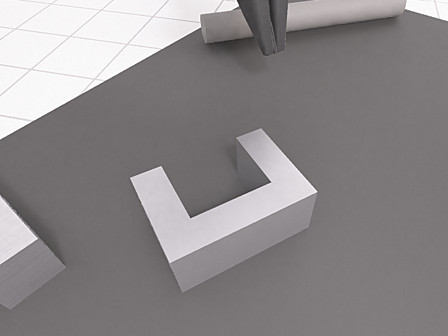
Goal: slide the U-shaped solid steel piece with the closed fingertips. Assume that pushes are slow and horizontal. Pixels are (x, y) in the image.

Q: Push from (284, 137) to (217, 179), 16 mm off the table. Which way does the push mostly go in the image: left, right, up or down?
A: left

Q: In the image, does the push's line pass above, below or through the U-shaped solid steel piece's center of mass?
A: Above it

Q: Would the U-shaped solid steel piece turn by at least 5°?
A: Yes
